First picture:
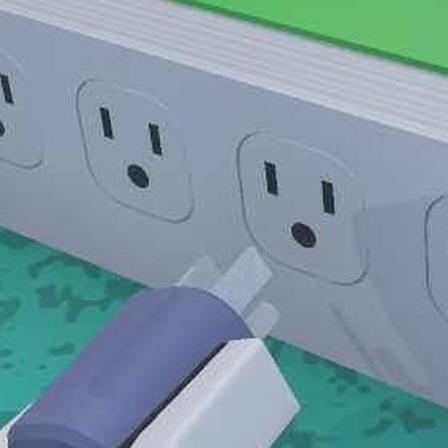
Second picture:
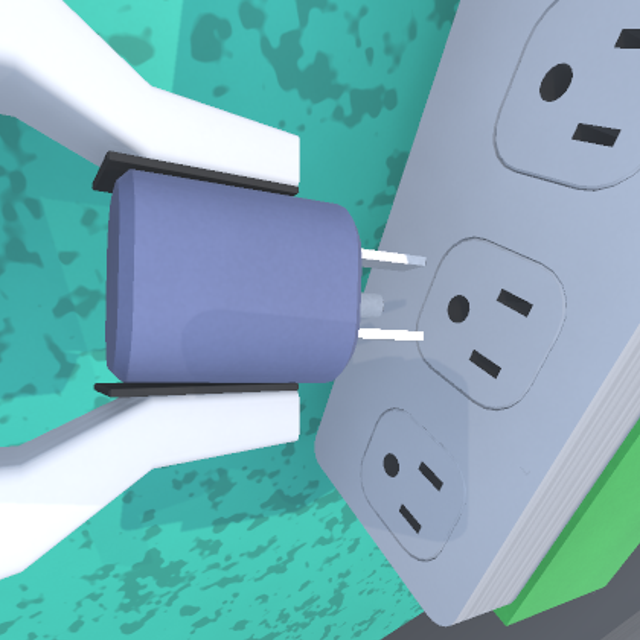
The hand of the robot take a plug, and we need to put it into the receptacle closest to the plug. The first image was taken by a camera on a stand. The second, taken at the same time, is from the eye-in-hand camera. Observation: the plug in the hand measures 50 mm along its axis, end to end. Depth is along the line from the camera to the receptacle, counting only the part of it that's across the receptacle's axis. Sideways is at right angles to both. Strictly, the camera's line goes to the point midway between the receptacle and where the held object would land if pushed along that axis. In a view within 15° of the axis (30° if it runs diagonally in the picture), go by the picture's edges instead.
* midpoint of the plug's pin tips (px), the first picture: [253, 284]
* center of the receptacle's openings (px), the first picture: [301, 210]
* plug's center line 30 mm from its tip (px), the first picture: [154, 403]
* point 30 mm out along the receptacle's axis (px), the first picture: [204, 304]
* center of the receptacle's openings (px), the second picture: [479, 321]
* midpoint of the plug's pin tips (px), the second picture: [396, 303]
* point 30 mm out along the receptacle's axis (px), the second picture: [352, 316]
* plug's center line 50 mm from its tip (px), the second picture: [111, 280]
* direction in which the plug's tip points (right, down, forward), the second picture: [0.92, 0.02, 0.40]
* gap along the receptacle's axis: 16 mm
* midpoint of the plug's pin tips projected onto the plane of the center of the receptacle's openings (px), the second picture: [458, 307]
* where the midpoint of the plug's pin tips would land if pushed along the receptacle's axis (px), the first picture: [302, 235]
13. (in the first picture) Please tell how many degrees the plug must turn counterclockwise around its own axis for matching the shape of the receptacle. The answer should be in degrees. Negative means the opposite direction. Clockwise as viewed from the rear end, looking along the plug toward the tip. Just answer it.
-29.1
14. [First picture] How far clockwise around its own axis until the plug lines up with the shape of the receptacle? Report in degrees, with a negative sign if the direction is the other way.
29.1
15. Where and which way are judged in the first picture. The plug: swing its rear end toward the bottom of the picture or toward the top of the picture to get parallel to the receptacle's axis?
up
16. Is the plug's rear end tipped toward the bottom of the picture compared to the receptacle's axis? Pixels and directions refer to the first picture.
yes
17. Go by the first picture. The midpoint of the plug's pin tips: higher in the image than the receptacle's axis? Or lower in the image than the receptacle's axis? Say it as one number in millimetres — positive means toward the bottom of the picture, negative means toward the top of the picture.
4
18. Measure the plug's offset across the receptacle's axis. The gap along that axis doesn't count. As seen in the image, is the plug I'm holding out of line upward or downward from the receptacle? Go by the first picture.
downward
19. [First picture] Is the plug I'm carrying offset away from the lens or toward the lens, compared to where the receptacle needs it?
It's offset away from the lens.
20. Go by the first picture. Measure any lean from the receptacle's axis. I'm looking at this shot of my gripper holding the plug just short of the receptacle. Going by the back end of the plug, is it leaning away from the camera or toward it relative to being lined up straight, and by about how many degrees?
Away from the camera, 3.5°
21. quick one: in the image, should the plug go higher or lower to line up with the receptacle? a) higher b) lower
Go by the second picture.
b
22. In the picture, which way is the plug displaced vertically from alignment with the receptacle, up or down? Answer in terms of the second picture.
Up
